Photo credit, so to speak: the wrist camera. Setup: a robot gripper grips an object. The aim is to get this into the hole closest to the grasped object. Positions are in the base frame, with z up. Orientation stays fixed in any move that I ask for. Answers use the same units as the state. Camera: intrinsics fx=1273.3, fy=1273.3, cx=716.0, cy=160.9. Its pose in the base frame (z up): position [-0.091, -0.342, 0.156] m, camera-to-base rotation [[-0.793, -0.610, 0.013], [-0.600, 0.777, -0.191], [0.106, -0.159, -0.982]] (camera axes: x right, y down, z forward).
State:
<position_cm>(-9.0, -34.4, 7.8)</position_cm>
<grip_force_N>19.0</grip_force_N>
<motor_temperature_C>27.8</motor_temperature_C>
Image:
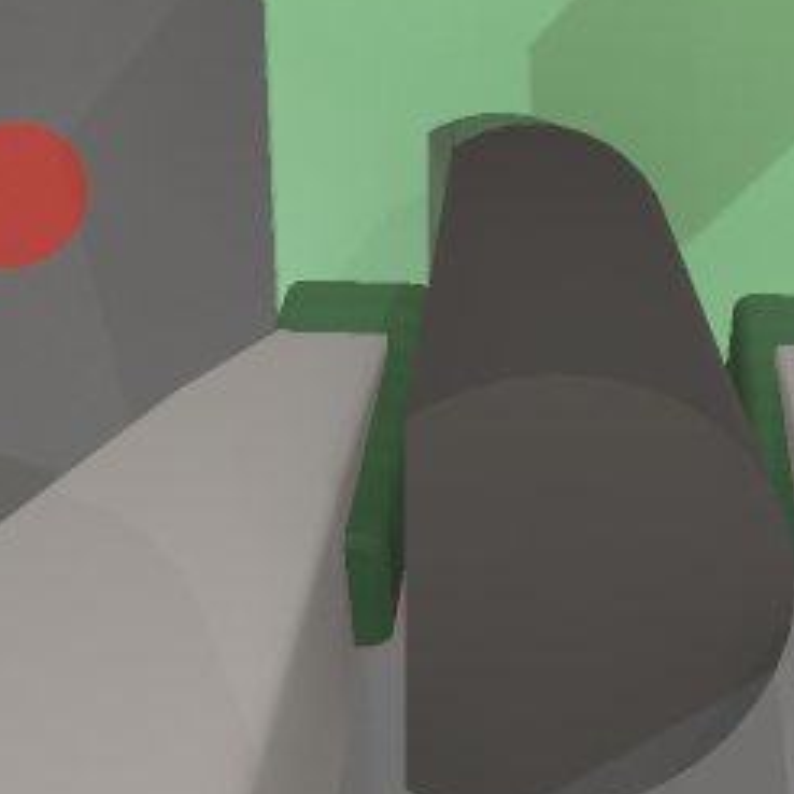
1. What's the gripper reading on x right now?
-9.0 cm
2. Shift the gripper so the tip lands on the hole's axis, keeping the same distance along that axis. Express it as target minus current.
(0.1, 0.3, -0.1)
